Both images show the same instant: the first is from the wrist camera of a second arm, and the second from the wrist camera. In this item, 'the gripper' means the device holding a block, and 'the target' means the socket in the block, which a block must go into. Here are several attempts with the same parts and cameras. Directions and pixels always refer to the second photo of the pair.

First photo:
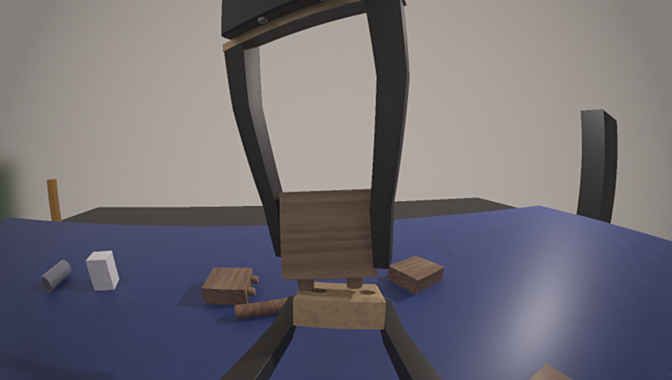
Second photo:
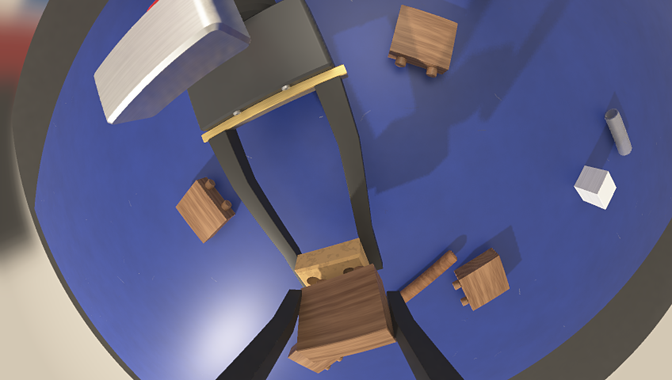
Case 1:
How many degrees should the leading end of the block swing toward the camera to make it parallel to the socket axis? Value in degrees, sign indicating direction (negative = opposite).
1
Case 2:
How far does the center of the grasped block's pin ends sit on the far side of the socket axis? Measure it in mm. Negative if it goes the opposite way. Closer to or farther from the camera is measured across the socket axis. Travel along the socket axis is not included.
-2.7
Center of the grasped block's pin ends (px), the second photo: [340, 276]
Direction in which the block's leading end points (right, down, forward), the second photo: [-0.04, -0.46, 0.89]

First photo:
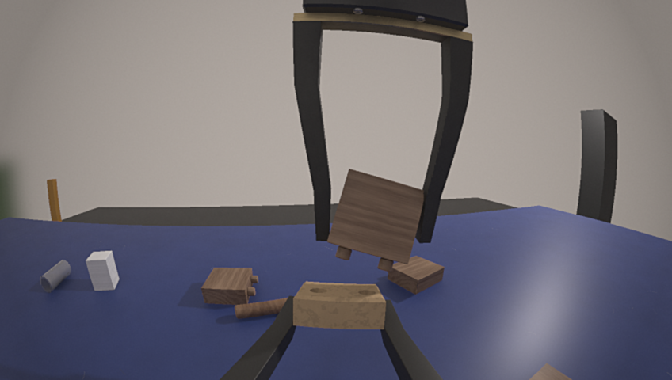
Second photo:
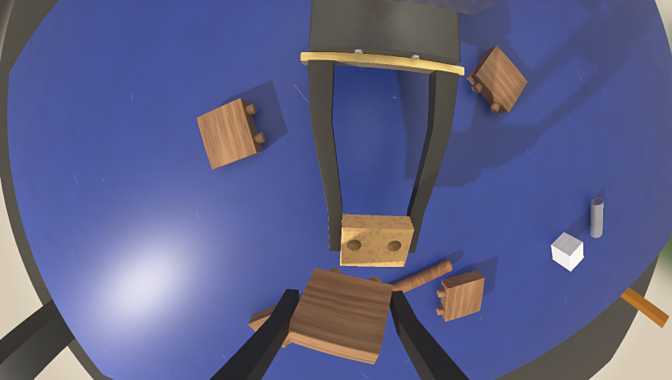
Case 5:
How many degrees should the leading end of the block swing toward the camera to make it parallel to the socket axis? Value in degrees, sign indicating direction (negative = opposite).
-3
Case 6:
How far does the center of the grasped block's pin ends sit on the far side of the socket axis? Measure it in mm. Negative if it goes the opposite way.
13.2
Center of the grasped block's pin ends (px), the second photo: [355, 276]
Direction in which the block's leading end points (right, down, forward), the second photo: [0.28, -0.52, 0.81]

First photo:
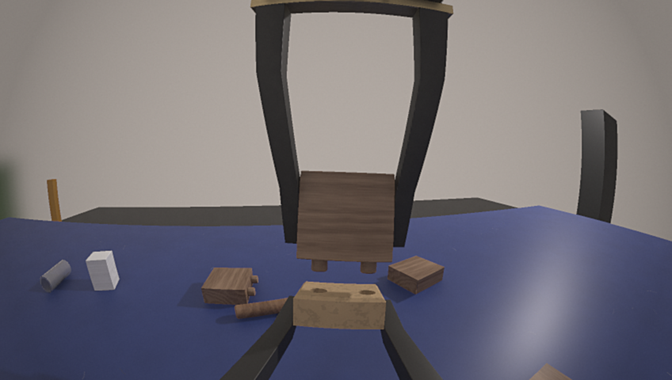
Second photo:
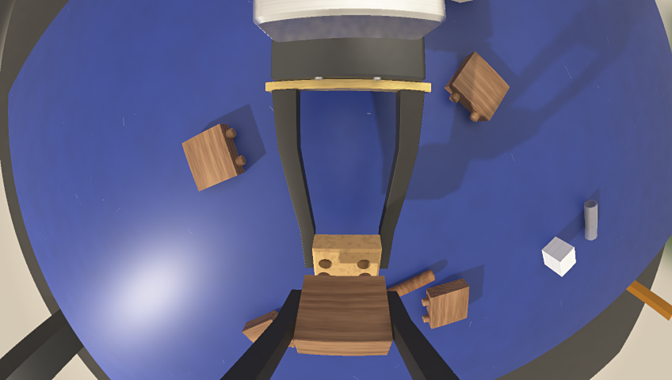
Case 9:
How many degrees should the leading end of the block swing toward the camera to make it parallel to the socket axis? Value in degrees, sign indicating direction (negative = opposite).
0
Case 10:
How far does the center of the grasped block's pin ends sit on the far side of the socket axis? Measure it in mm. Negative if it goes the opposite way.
0.0
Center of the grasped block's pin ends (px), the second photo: [344, 276]
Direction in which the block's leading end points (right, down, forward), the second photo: [0.04, -0.47, 0.88]

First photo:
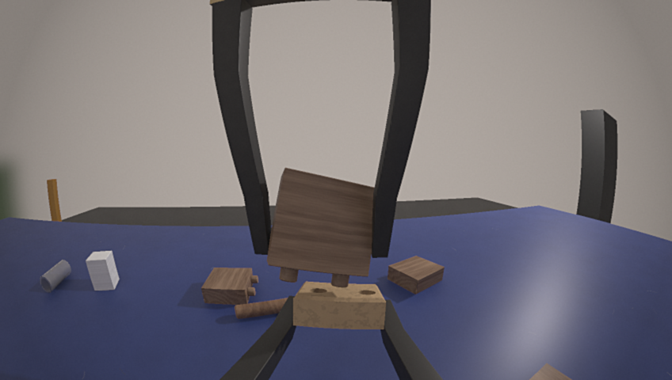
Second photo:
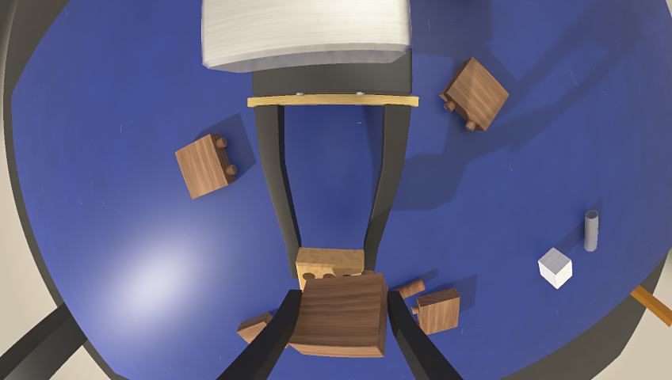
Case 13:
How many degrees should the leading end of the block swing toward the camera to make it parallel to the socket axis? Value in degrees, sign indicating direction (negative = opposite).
-6
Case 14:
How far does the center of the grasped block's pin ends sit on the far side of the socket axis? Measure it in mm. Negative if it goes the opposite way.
-12.5
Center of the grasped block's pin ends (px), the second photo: [348, 275]
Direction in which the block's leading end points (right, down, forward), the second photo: [0.16, -0.57, 0.80]

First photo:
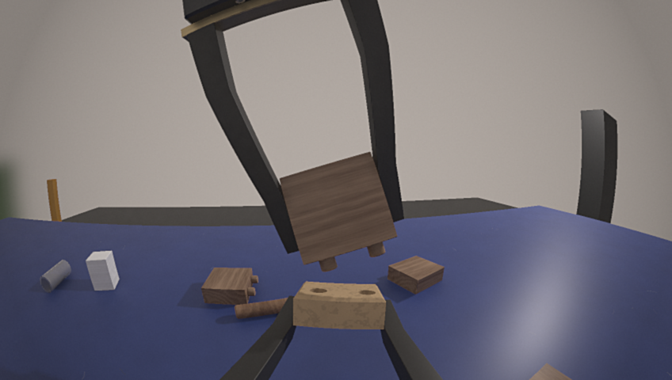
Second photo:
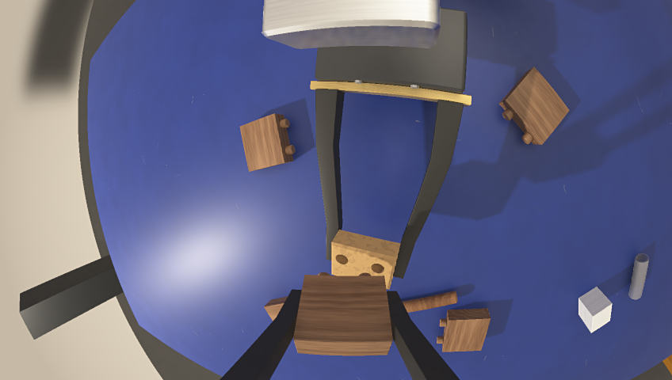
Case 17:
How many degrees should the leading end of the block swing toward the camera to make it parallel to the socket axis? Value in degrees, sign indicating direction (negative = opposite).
5
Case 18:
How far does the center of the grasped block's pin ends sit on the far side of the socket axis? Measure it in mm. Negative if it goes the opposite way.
-1.3
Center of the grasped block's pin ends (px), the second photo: [344, 276]
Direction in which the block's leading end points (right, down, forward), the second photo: [0.04, -0.47, 0.88]

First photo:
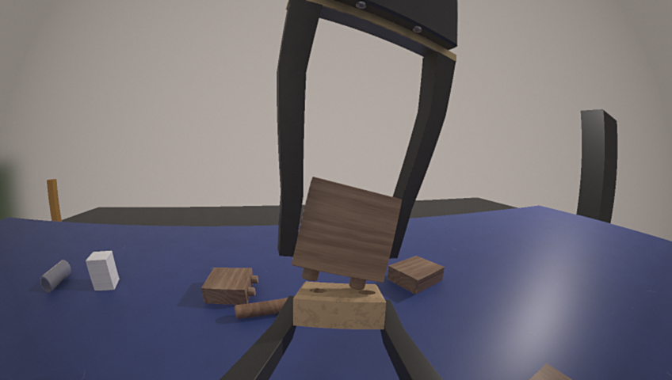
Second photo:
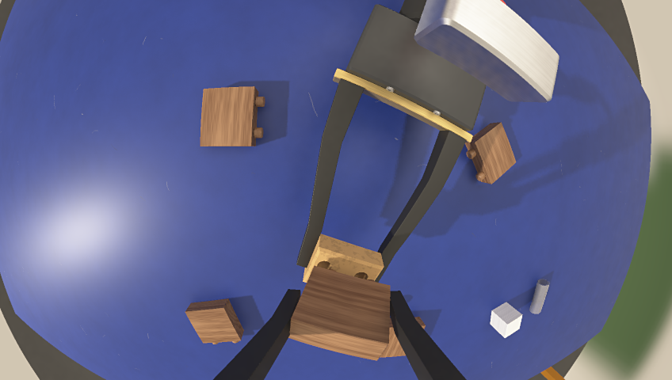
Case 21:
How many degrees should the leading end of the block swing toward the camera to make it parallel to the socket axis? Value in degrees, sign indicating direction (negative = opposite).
4
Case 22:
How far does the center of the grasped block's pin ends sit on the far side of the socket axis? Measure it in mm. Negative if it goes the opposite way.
2.3
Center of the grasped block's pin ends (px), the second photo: [350, 278]
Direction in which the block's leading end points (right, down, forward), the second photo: [0.18, -0.33, 0.93]
